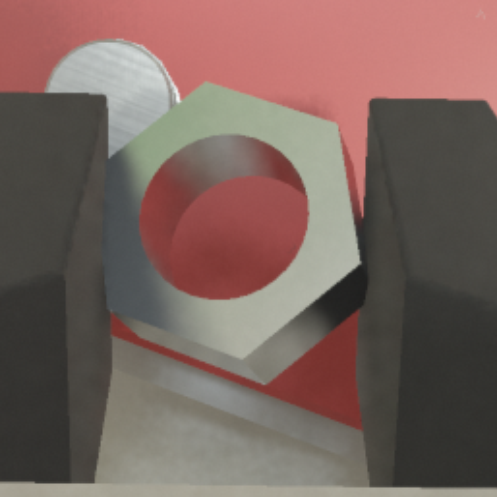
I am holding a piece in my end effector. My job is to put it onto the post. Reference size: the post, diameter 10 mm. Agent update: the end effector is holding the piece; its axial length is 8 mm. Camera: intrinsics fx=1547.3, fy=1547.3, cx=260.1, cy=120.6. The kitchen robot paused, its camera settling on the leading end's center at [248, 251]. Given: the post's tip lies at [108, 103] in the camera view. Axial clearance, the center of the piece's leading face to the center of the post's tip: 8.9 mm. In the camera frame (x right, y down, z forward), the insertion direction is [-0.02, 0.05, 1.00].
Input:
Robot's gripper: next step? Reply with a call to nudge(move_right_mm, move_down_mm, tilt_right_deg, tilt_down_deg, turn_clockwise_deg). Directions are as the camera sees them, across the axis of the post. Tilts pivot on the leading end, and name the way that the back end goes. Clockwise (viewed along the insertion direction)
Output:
nudge(-10.3, -10.7, 11, 17, 0)

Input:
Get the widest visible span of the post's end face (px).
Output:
130

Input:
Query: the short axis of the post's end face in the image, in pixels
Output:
128

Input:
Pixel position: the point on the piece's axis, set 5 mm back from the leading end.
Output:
[234, 231]

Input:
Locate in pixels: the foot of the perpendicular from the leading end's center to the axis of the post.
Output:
[97, 94]

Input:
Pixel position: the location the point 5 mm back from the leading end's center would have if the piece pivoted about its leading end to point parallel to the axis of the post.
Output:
[248, 254]

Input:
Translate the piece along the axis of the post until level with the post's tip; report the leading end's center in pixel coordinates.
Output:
[247, 248]
